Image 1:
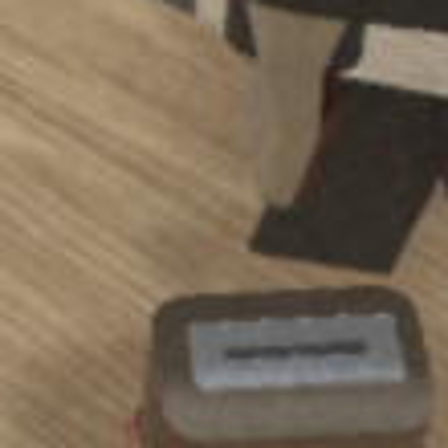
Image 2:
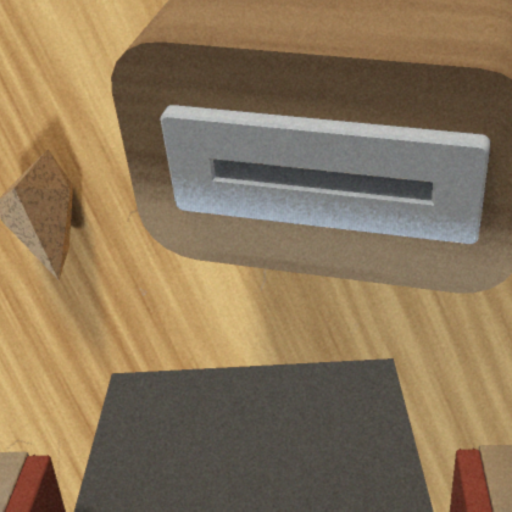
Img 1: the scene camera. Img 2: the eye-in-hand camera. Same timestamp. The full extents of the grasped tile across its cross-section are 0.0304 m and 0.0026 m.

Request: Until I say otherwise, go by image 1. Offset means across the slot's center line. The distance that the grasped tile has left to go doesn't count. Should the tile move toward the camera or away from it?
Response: away
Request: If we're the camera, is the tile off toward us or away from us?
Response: toward us
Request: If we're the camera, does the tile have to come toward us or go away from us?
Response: away from us
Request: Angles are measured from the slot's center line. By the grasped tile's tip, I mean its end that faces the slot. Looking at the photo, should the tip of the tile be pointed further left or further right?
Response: It should be pointed further right.
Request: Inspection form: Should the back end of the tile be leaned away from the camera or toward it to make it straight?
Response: The back end should be leaned 19.0° toward the camera.
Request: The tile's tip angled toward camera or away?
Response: toward
